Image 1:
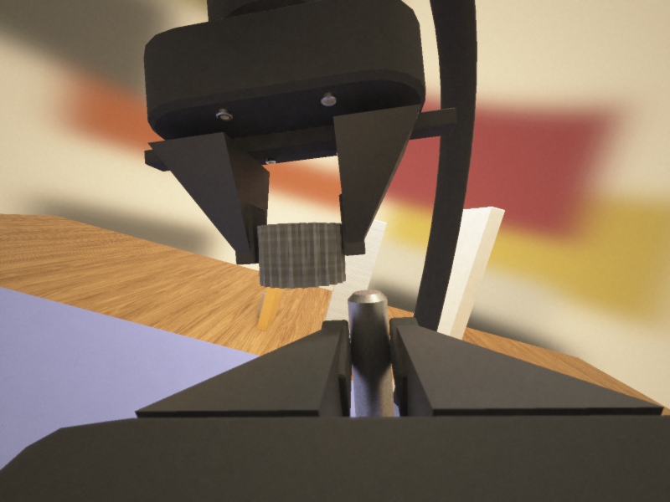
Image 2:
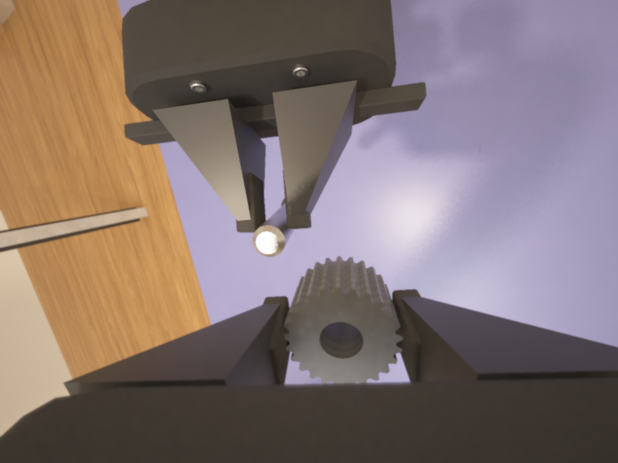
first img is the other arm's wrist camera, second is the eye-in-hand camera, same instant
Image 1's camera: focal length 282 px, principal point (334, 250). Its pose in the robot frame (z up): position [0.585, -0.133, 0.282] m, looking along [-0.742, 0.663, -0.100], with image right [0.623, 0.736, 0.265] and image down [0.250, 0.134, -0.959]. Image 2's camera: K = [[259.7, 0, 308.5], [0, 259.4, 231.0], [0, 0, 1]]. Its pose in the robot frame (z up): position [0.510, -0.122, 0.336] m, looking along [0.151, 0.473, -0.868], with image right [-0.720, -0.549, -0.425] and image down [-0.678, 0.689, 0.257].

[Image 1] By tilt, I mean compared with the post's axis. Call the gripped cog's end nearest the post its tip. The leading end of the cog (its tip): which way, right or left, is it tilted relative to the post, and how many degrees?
Left, 2°
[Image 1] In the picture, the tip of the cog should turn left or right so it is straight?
right
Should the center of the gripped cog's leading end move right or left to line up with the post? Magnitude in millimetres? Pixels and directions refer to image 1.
21 mm right
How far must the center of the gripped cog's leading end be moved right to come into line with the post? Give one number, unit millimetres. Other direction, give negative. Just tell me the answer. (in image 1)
+21
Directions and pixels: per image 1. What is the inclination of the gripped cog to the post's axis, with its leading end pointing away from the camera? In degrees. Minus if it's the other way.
0
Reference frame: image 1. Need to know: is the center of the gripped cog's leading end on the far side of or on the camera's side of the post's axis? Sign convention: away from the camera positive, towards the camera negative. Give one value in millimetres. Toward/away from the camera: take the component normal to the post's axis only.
+25
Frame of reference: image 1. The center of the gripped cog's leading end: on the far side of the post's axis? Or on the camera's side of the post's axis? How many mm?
25 mm to the far side
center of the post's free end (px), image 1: (366, 292)
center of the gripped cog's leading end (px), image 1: (303, 281)
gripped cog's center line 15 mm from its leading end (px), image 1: (302, 243)
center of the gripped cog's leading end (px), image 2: (341, 298)
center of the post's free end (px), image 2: (267, 243)
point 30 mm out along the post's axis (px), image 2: (236, 283)
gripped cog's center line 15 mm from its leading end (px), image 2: (341, 325)
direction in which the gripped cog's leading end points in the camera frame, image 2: [0.13, -0.29, 0.95]
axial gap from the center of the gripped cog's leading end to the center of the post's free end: 1 mm
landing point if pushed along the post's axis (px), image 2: (341, 297)
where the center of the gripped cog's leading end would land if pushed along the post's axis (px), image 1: (303, 284)
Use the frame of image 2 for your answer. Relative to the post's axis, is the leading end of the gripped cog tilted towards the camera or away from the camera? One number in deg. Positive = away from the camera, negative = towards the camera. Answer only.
-1
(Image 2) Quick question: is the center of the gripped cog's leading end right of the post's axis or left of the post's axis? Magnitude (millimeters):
30 mm right
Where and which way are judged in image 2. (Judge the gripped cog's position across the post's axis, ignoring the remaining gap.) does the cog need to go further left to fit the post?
yes
